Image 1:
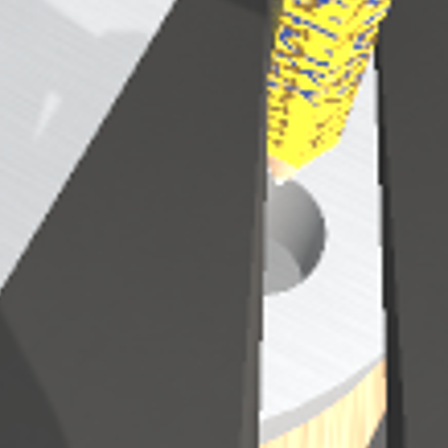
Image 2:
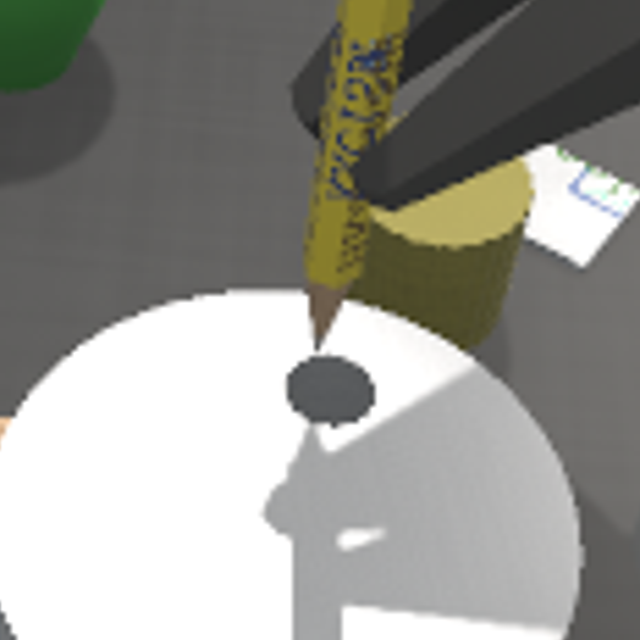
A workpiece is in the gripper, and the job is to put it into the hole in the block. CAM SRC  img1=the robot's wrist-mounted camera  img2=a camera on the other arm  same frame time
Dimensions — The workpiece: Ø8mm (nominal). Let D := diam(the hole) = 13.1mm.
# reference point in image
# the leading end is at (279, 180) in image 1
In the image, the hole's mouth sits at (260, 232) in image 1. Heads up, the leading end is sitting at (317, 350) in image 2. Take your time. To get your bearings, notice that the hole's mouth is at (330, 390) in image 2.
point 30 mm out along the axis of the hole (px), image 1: (285, 138)
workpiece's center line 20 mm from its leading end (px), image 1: (298, 110)
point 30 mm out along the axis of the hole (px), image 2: (357, 241)
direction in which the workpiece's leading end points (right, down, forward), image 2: [-0.06, 0.58, 0.81]
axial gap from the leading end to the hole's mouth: 9 mm
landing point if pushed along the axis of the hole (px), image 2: (310, 393)
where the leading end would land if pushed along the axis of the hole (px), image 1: (271, 206)
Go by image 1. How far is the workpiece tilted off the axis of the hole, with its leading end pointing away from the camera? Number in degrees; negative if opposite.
0
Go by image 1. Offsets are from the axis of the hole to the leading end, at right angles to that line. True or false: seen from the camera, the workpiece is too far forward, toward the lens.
False
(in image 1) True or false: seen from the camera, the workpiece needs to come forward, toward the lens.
True
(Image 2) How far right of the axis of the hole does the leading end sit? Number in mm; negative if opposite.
-3
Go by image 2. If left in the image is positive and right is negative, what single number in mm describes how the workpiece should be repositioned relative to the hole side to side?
-3 mm
